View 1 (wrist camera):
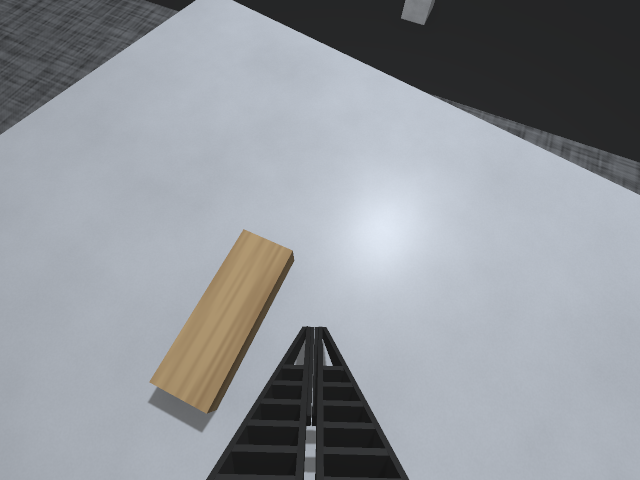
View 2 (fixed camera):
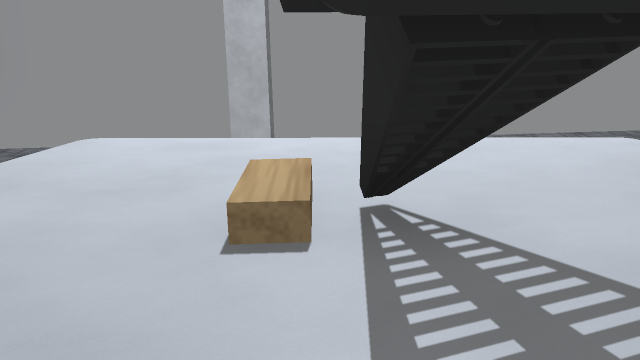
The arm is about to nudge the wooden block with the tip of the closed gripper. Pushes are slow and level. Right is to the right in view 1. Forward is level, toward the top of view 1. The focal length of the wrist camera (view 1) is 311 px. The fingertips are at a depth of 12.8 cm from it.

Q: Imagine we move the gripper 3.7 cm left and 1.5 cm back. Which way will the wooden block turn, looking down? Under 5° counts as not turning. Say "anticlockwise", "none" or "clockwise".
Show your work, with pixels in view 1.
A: The push goes from [314, 331] to [218, 369].
In view 1, it goes mostly left.
The center of mass is at [231, 313].
The push's line passes below the center of mass.
Pushing left, below the center of mass, turns it clockwise.
Answer: clockwise

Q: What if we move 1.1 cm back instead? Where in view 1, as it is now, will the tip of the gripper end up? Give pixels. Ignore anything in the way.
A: [314, 361]

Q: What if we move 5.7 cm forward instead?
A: [315, 209]
